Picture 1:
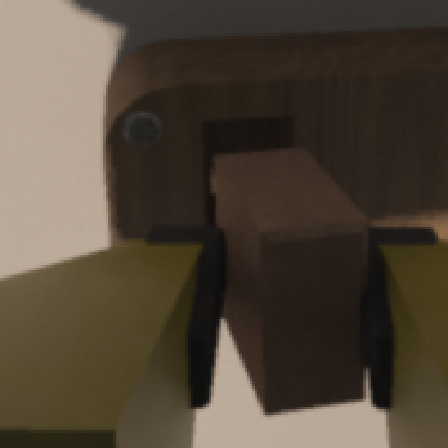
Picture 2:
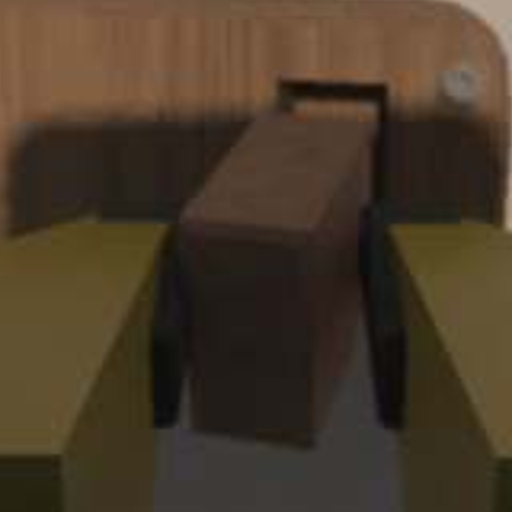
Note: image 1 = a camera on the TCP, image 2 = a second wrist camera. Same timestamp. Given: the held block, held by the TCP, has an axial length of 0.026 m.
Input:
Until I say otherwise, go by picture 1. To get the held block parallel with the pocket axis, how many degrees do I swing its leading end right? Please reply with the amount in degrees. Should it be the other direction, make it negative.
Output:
7
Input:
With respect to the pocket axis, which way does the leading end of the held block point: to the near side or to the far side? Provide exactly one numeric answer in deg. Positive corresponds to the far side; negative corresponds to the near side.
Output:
4
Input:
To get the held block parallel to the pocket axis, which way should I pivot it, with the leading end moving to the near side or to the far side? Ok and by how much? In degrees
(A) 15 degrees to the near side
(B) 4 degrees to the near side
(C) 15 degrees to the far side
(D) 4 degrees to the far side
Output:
B
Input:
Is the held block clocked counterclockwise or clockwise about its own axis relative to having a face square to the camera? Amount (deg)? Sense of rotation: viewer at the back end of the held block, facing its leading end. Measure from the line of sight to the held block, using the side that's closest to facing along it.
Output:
clockwise, 27 degrees
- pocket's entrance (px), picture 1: (249, 194)
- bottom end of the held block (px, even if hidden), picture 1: (259, 229)
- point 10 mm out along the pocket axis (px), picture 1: (259, 228)
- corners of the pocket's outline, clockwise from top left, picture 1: (202, 120), (294, 115), (292, 261), (207, 268)
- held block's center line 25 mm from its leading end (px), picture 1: (313, 318)
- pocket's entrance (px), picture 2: (330, 179)
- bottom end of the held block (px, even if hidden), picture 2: (317, 210)
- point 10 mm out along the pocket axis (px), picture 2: (318, 210)
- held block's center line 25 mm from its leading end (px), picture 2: (249, 334)
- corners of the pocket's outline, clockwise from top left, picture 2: (276, 78), (389, 84), (382, 277), (275, 269)
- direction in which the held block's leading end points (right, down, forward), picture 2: [0.27, -0.39, 0.88]
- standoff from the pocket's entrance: 10 mm
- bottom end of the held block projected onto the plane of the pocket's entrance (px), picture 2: (330, 179)
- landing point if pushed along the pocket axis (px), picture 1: (249, 194)
